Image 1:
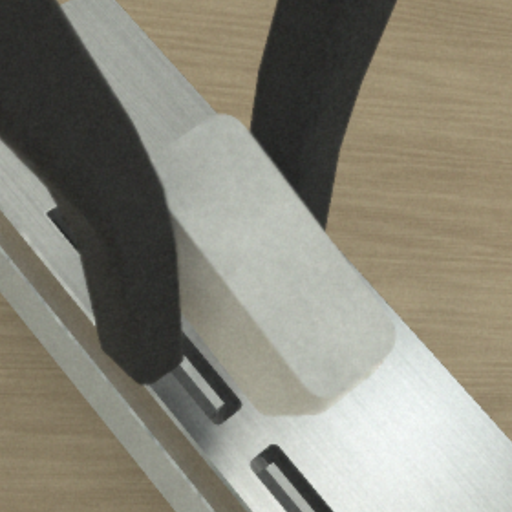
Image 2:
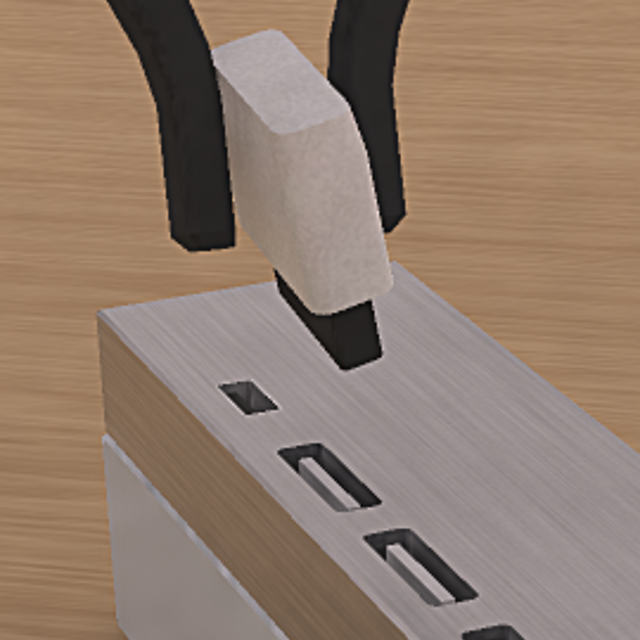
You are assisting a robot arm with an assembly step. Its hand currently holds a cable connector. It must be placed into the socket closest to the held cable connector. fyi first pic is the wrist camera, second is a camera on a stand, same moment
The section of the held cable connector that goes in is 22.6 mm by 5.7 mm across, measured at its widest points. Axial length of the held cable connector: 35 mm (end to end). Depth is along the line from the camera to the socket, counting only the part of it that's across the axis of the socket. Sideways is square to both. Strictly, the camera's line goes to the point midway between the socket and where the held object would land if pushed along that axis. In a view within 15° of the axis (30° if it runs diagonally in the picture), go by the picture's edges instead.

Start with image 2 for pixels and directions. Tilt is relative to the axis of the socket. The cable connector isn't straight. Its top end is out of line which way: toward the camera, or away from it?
toward
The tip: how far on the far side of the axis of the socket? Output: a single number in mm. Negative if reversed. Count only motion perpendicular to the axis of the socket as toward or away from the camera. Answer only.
-1.3
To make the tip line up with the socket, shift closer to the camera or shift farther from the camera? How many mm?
Farther, 1.3 mm
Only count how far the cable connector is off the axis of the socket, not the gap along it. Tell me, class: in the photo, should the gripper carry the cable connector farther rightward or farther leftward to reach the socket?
It should carry it farther leftward.
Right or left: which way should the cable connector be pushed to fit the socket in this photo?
It should be pushed to the left.
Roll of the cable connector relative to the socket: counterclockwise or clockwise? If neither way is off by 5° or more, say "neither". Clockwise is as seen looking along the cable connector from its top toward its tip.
neither
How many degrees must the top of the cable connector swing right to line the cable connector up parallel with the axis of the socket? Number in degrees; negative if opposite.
8
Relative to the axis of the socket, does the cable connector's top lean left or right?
Left
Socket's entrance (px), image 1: (187, 364)
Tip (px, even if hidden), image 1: (220, 320)
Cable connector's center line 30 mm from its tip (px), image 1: (262, 269)
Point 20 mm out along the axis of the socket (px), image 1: (207, 317)
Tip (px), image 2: (330, 324)
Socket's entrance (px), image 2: (328, 476)
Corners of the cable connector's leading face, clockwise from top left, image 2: (277, 291), (318, 276), (385, 357), (343, 373)
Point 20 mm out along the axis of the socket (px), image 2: (320, 330)
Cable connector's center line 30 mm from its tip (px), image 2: (285, 117)
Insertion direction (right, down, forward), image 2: [0.03, 0.92, 0.39]
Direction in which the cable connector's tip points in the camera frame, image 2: [0.15, 0.80, 0.59]
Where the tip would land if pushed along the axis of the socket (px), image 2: (338, 480)
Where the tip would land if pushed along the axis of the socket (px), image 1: (196, 369)
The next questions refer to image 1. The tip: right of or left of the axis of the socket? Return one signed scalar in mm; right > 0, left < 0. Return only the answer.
1.8
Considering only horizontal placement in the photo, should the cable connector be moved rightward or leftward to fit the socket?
It should be moved leftward.
